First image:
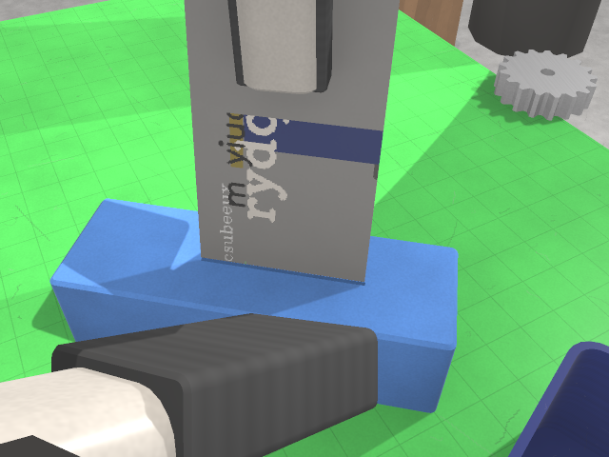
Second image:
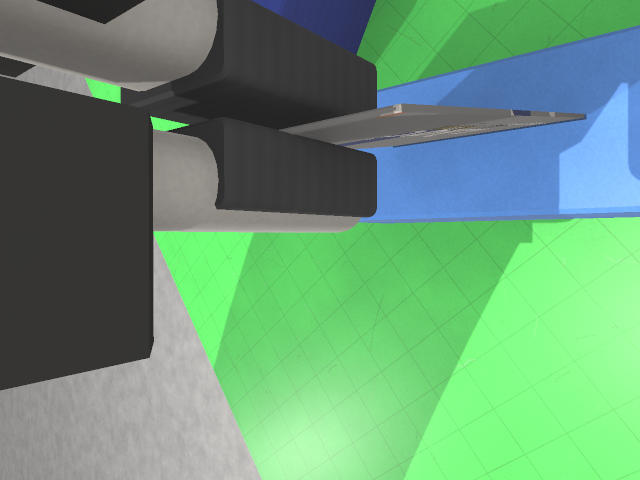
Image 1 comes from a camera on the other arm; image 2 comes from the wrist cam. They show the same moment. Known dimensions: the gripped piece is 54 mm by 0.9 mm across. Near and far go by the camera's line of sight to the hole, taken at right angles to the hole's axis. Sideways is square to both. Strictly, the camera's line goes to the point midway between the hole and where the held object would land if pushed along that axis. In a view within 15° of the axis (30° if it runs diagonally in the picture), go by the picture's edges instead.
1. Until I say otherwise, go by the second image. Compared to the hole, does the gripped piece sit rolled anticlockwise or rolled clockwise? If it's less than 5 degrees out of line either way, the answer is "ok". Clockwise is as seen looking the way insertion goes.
ok
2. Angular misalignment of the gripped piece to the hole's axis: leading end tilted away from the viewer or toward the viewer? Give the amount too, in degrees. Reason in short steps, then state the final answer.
Leading end at (475, 132)
50 mm back along its center line: (375, 136)
If it were straight, that would be at (372, 90)
The difference has a component of 17.9 px toward the viewer
At about 4.04 px/mm, that's 17.9 / 4.04 = 4.4 mm
Its rear end leans asin(4.4 / 50) = 5° that way, so its leading end points away from the viewer
=> Away, 5 degrees
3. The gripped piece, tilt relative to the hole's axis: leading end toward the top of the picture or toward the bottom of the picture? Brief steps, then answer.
Leading end at (475, 132)
50 mm back along its center line: (375, 136)
If it were straight, that would be at (372, 90)
The difference has a component of 41.4 px toward the bottom of the picture
At about 5.25 px/mm, that's 41.4 / 5.25 = 7.9 mm
Its rear end leans asin(7.9 / 50) = 9° that way, so its leading end points toward the top of the picture
=> Up
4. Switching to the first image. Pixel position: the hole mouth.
(281, 271)
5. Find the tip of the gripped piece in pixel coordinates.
(281, 269)
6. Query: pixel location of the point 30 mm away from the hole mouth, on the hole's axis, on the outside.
(279, 201)
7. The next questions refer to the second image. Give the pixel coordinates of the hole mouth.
(476, 132)
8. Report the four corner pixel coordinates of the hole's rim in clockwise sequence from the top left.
(395, 143), (582, 114), (582, 119), (395, 147)
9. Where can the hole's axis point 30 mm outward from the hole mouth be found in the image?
(424, 111)
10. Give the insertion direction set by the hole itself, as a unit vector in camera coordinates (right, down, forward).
[0.65, -0.01, 0.76]
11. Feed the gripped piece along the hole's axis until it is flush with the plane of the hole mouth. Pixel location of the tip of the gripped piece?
(476, 132)
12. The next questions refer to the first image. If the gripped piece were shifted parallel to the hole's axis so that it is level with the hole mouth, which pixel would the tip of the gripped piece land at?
(281, 271)
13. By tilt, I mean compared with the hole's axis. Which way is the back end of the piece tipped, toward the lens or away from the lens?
Away from the lens
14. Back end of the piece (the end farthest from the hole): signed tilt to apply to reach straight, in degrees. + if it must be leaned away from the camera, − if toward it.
-10°
